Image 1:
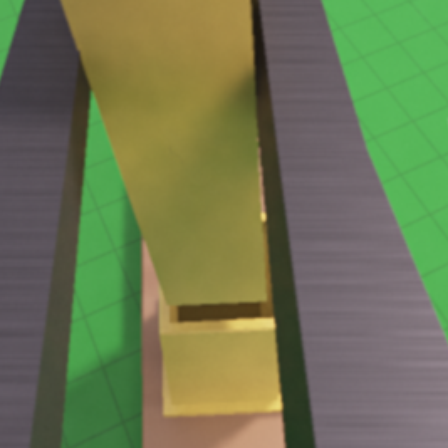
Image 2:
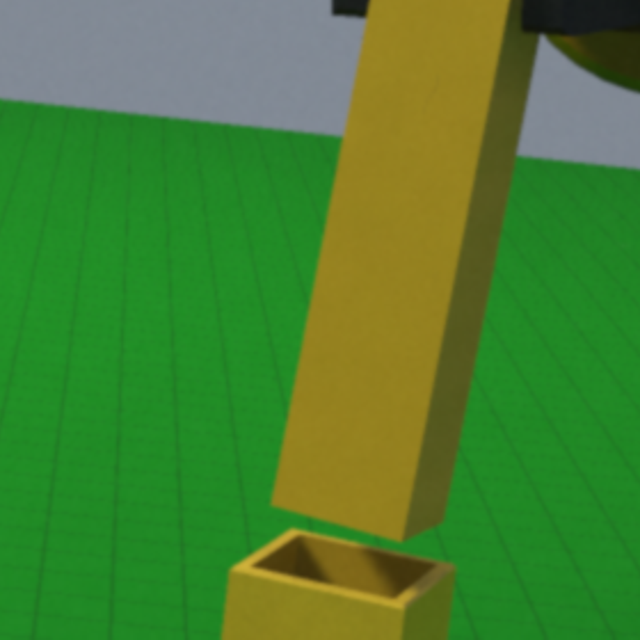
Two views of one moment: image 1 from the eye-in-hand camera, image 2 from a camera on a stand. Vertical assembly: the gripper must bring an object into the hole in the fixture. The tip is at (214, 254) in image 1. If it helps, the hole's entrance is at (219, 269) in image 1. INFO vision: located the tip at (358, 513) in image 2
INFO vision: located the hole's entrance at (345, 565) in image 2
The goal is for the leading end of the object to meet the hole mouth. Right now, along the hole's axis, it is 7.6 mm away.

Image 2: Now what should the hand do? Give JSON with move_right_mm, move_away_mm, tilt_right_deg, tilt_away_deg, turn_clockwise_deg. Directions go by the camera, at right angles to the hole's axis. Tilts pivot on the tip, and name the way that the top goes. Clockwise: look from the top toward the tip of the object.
{"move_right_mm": -0.9, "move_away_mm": 0.0, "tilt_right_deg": -4, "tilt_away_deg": -3, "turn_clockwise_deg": -1}
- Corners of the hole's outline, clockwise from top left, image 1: (167, 225), (265, 220), (276, 318), (169, 323)
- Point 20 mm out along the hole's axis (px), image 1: (218, 223)
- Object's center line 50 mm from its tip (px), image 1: (191, 128)
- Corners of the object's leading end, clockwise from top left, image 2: (271, 504), (317, 487), (443, 522), (401, 542)
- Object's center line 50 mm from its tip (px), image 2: (427, 163)
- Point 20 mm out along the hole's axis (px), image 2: (362, 426)
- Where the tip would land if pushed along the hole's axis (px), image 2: (351, 566)
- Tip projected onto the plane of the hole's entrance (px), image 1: (215, 271)
